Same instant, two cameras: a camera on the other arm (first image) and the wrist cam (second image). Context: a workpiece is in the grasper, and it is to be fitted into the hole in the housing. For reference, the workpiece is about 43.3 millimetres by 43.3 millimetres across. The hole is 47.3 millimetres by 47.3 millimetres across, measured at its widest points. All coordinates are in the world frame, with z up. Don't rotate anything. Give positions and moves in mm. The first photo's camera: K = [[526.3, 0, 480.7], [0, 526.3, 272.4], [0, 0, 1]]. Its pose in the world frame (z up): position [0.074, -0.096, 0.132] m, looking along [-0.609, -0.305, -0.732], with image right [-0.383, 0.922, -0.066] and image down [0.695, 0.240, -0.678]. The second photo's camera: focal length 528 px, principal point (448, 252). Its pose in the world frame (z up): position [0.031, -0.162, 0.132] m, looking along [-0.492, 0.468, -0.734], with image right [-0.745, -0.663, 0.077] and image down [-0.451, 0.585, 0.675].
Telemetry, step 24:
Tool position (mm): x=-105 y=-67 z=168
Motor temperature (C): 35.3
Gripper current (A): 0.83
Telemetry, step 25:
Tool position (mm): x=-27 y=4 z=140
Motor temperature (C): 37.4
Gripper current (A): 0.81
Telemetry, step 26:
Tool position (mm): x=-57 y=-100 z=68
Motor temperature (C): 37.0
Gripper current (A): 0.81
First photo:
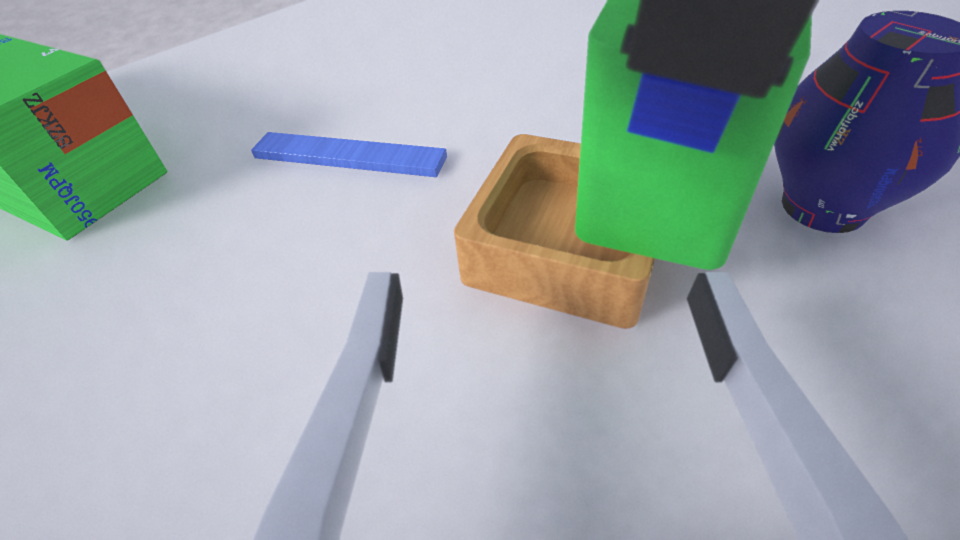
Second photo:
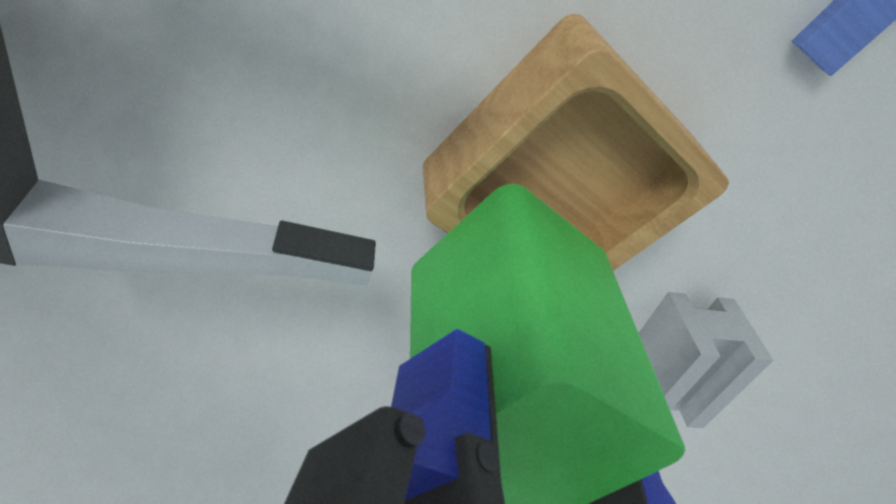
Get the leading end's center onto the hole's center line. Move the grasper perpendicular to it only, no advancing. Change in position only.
x=1 y=-27 z=0
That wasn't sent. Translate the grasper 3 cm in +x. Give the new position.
x=-27 y=-100 z=68
